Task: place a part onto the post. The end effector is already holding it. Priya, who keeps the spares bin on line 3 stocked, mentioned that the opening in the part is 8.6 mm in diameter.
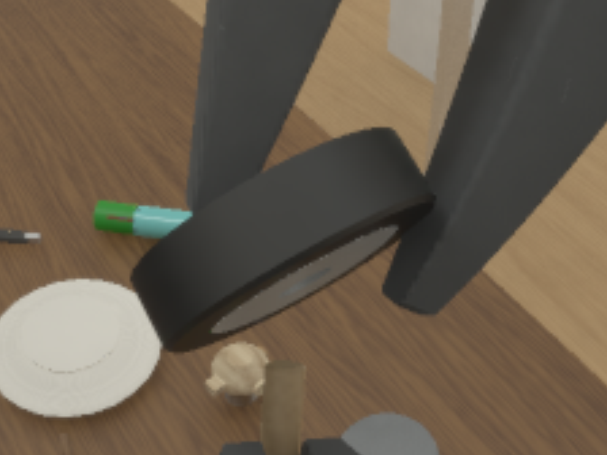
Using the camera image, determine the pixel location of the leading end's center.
(305, 282)
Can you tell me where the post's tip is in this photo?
(285, 364)
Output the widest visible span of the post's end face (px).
34 px
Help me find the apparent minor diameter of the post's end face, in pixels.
8 px
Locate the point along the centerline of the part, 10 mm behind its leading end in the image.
(272, 222)
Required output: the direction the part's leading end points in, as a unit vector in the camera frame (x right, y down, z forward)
[0.43, 0.81, -0.39]
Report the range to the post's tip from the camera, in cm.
13.2 cm
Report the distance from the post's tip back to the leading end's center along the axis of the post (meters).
0.0144 m
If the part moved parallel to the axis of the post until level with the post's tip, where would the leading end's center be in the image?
(299, 381)
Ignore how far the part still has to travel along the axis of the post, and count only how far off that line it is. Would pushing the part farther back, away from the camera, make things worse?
No
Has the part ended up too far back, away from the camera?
No
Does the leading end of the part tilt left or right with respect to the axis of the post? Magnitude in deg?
right, 31°
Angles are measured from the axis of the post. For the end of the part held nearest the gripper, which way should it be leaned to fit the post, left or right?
right
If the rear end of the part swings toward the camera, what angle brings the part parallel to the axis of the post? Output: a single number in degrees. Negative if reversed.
16
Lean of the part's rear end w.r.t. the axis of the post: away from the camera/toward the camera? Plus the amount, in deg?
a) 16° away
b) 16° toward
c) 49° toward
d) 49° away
a
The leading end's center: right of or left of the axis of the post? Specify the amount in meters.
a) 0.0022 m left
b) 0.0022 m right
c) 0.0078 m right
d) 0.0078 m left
b
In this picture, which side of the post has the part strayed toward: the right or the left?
It has strayed toward the right.
